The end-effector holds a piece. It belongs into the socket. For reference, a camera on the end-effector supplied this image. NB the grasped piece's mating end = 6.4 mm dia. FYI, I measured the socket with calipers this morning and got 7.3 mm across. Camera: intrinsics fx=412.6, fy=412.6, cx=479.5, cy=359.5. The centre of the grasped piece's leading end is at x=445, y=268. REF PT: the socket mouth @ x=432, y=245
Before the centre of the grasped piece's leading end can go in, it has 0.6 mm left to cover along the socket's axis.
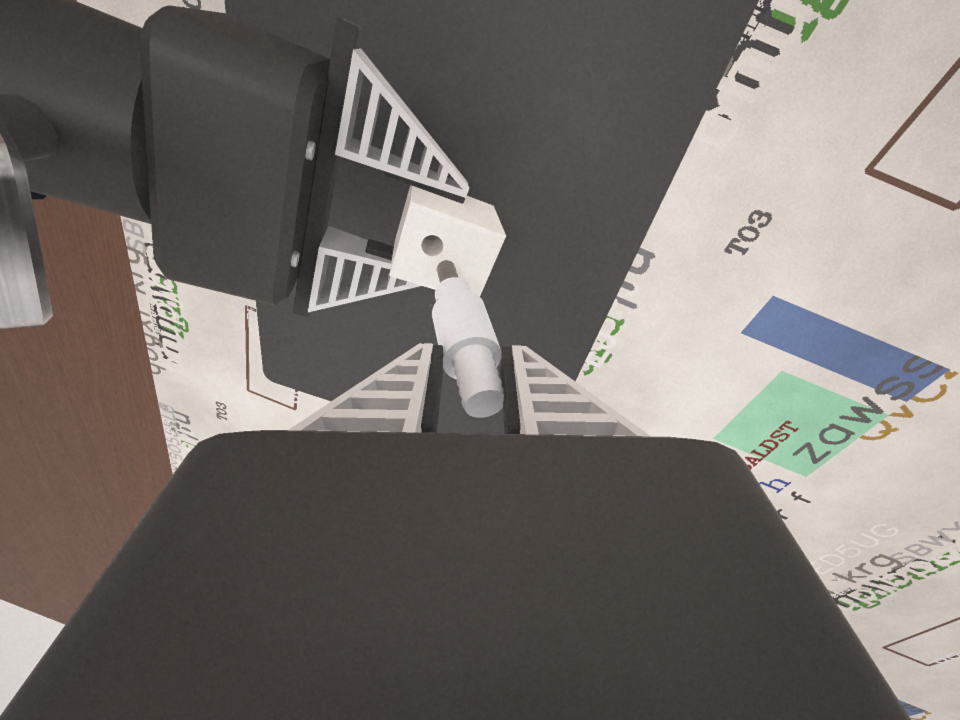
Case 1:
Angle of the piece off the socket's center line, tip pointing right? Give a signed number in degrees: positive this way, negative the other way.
-6
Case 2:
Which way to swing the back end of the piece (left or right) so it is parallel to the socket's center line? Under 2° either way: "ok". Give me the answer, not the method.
Left
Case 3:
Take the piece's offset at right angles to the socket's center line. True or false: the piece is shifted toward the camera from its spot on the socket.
False
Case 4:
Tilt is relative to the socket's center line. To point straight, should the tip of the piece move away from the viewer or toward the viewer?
away
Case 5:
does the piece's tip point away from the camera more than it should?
no
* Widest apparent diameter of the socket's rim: 22 px
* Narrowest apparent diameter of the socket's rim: 21 px
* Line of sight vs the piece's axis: 33°
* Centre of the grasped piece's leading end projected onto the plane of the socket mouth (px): x=445, y=267
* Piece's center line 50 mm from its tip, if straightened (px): x=453, y=356
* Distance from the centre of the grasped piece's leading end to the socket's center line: 8.7 mm
